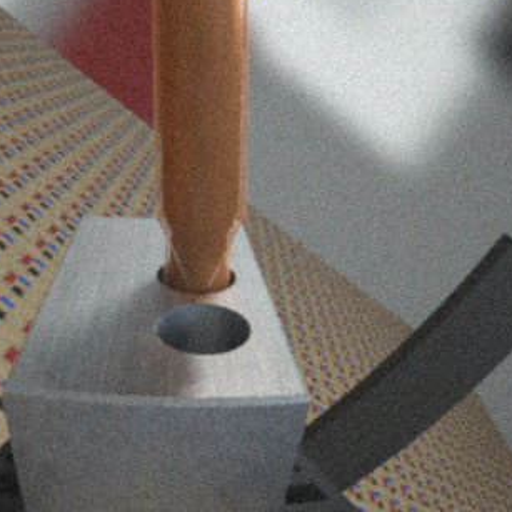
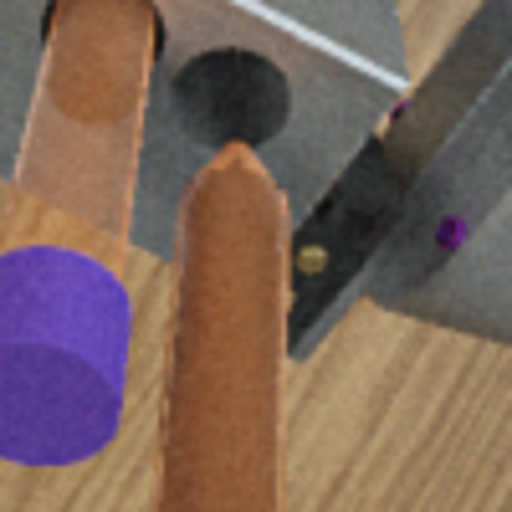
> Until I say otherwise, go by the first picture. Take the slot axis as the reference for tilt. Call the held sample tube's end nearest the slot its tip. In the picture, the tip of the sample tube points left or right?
right
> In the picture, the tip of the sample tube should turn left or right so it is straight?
left
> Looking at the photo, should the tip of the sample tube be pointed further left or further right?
It should be pointed further left.
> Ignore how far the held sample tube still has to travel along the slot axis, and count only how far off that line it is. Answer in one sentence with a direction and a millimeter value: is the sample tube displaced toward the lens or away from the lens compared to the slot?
It is displaced 1.4 mm toward the lens.
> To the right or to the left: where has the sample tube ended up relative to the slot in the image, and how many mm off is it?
To the left, 0.8 mm
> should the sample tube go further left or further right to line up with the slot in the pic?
further right
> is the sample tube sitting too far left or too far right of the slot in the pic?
too far left
